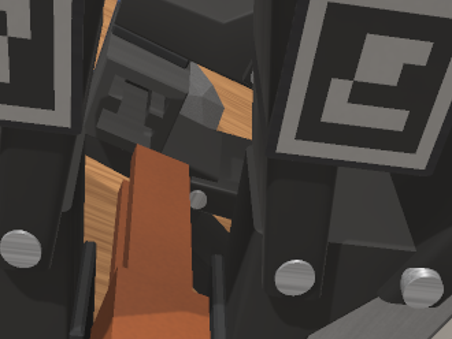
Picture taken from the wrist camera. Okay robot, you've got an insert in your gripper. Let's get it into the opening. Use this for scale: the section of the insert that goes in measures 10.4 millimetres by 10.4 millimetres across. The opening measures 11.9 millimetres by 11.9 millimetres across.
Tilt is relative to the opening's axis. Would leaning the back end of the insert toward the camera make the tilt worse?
Yes

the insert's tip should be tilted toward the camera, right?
yes

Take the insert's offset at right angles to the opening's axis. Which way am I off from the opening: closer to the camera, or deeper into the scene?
Deeper into the scene.

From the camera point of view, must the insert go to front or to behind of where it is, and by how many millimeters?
To front, 2 mm

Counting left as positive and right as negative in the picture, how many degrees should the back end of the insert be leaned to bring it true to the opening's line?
2°

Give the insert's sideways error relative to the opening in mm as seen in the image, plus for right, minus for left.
+5 mm

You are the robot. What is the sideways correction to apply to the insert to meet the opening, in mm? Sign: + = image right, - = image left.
-5 mm
